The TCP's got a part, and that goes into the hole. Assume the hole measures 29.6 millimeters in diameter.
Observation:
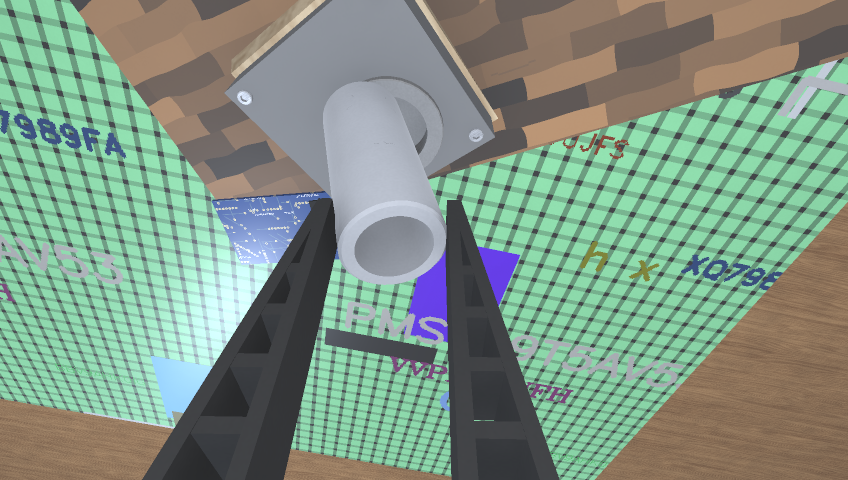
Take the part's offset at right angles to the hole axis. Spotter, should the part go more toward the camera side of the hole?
No
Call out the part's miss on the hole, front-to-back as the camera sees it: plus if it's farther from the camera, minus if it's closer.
-4.8 mm
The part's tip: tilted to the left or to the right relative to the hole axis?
Left
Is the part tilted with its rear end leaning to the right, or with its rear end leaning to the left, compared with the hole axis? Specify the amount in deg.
13° right
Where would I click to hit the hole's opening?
(388, 132)
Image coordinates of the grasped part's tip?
(362, 119)
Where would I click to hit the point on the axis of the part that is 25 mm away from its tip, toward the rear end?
(371, 154)
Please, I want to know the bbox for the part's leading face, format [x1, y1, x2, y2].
[323, 81, 400, 153]
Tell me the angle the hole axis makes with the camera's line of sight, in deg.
29
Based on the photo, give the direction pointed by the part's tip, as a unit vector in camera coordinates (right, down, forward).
[-0.22, -0.65, 0.73]
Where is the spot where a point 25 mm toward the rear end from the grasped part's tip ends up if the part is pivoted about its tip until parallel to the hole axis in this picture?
(353, 154)
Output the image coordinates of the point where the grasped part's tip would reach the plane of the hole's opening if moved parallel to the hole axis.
(363, 115)
